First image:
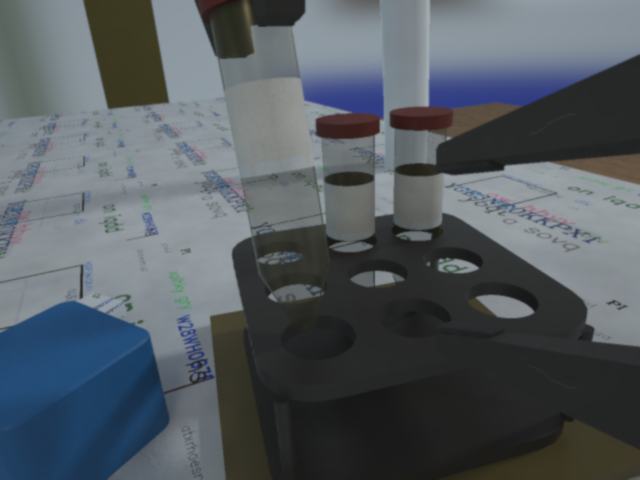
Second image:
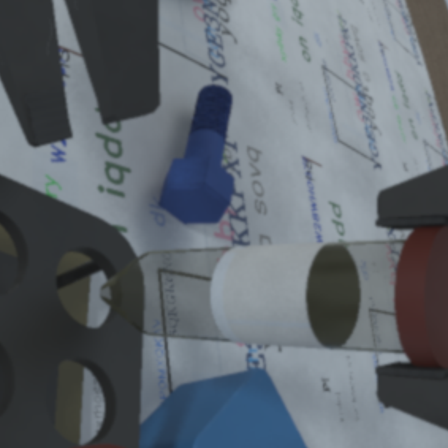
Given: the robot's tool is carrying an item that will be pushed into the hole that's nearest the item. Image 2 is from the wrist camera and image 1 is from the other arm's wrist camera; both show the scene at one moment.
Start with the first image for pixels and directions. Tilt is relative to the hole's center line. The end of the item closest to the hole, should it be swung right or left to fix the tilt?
It should be swung left.

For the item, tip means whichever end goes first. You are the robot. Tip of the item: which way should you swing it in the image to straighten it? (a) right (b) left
b

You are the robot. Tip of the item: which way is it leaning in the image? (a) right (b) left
a

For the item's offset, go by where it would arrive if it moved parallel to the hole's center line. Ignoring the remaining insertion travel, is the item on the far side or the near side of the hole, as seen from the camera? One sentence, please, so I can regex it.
It is on the far side.

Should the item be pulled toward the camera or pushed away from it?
pulled

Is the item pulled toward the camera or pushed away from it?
pushed

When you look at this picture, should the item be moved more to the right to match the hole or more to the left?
right

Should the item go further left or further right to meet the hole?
right

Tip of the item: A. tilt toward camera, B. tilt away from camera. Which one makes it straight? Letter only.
B

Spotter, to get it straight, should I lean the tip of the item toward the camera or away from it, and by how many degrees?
Away from the camera, 13°

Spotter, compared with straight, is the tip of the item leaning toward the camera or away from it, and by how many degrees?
Toward the camera, 13°
